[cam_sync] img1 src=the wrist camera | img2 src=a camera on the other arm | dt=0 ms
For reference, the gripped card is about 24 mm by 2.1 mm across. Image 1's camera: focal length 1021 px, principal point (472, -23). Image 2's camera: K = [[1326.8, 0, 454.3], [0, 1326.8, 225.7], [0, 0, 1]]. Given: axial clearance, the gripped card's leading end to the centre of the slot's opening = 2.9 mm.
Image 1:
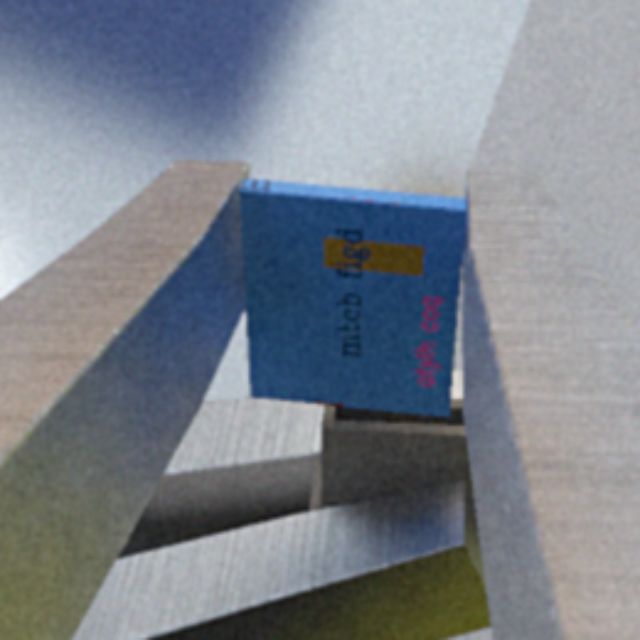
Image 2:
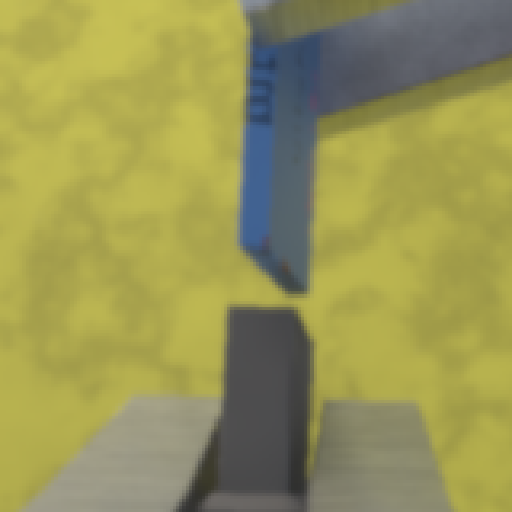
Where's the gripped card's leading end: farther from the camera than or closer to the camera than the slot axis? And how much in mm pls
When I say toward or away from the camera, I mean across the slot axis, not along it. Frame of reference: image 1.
Closer, 0.5 mm

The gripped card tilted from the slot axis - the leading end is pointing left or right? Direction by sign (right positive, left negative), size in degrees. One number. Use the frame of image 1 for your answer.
0

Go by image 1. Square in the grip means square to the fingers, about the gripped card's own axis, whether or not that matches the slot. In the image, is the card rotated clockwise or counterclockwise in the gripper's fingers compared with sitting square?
clockwise

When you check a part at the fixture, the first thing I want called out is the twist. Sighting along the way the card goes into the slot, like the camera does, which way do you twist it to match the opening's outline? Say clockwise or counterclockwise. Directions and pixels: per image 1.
counterclockwise
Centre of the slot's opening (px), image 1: (434, 415)
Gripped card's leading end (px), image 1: (351, 401)
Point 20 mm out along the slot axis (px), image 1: (442, 296)
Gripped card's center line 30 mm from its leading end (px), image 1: (353, 208)
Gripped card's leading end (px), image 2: (277, 274)
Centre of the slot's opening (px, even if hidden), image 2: (275, 326)
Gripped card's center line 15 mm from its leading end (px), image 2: (286, 90)
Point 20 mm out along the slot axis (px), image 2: (286, 100)
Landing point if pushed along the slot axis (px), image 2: (275, 312)
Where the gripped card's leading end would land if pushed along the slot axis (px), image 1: (350, 417)

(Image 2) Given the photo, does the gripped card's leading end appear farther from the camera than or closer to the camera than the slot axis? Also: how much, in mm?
Closer, 10.2 mm
